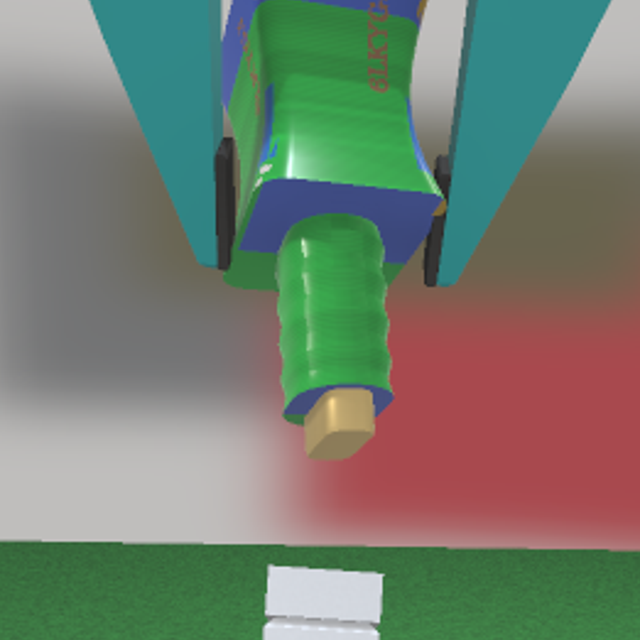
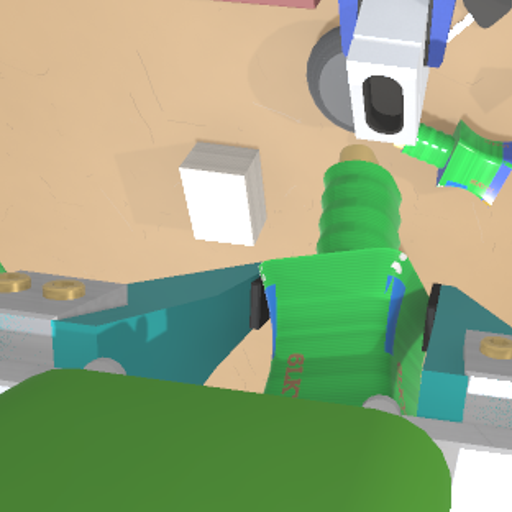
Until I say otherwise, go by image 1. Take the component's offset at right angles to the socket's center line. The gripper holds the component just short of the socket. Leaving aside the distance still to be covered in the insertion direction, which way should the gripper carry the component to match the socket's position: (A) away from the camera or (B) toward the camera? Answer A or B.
A
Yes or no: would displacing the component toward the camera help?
No
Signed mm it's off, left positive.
-0.9 mm
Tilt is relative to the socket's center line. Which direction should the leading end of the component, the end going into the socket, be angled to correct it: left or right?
left
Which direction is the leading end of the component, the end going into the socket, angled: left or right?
right
